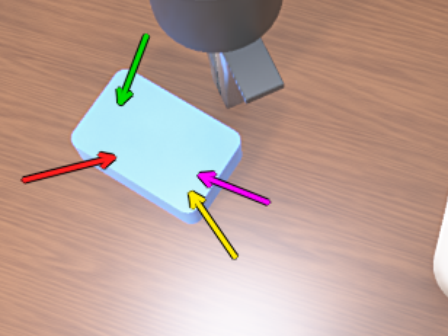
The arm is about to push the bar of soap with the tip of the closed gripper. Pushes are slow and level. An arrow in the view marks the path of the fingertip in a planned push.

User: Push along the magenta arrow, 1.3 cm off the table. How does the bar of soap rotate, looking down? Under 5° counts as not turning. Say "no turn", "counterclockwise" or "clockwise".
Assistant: no turn
